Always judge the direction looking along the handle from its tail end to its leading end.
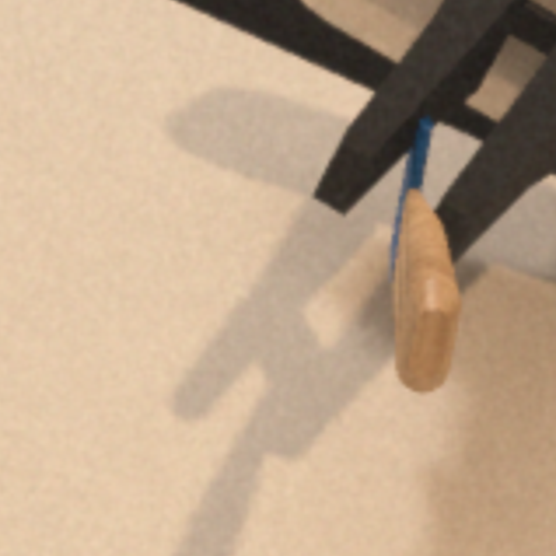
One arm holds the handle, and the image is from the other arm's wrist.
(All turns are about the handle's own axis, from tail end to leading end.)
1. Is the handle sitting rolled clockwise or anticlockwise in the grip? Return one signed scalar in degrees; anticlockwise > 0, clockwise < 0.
-20
